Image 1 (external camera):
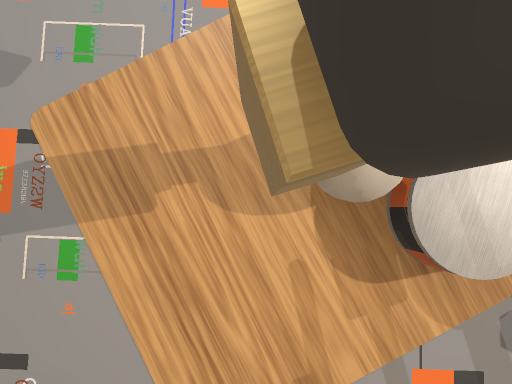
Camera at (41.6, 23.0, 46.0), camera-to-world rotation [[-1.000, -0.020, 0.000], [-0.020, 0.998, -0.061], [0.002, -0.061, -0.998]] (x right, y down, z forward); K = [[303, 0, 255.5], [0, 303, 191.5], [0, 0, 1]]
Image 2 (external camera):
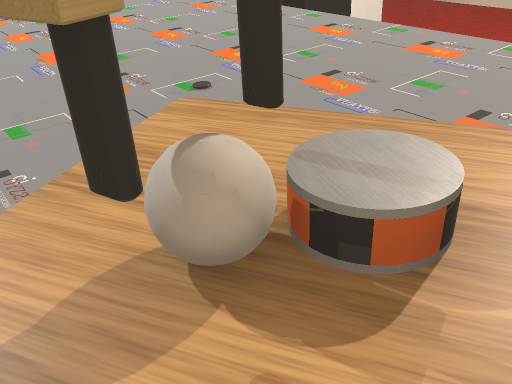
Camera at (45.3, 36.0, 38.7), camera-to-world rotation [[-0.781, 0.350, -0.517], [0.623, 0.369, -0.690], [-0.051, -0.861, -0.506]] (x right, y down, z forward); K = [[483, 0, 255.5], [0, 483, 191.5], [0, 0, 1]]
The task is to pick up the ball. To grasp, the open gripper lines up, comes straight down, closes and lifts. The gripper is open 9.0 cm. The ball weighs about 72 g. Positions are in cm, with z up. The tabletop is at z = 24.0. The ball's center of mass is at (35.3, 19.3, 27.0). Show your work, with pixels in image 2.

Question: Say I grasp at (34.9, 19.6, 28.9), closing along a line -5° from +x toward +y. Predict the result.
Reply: Open fingertips: (122, 194) and (299, 136)
Their height above the table: 4.9 cm
Way in: clear.
The fingers overlap it by 1.2 cm from their tips.
They meet a corner or a slope.
That's too steep for friction to hold.
Answer: It slips out of the fingers as they lift.
